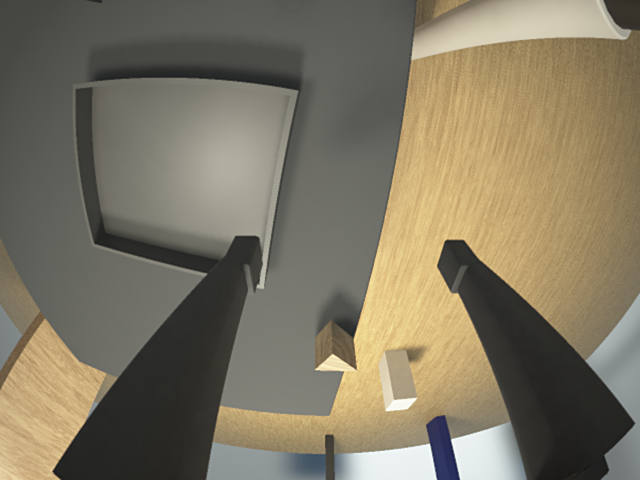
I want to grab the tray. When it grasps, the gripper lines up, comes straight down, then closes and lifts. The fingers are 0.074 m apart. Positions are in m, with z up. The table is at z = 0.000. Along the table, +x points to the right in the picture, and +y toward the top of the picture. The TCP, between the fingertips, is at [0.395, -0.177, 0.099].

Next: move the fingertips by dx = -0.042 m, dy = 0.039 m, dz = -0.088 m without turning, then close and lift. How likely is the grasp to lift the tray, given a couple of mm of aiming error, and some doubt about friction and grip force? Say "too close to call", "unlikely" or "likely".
likely

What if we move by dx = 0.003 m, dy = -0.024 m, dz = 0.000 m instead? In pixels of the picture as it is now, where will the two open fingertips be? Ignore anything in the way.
[275, 294] and [433, 293]
